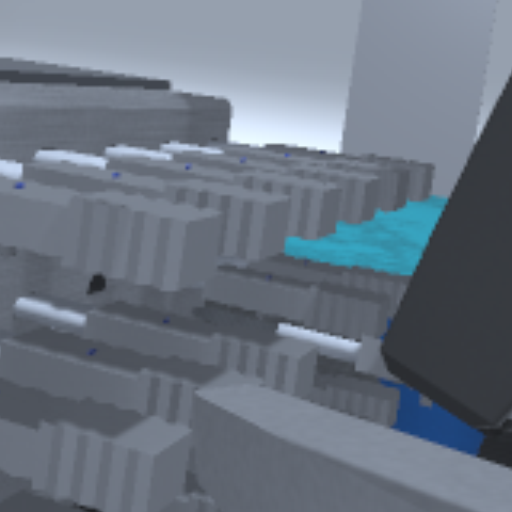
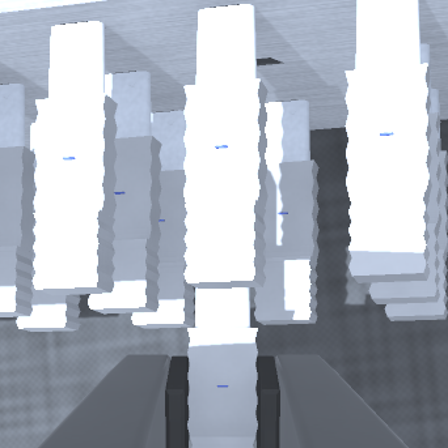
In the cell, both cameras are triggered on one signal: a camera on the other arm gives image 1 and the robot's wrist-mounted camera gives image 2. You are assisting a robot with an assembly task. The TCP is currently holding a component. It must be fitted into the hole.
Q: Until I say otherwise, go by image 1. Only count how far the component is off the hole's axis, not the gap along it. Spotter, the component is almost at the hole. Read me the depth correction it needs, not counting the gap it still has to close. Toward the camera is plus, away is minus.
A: -5.0 mm
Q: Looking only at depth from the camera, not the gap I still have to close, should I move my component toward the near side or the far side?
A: Toward the far side.
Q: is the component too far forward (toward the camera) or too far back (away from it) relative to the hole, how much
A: too far forward, 5.0 mm
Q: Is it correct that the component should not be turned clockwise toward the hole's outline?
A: Yes
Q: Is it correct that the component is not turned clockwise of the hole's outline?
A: No
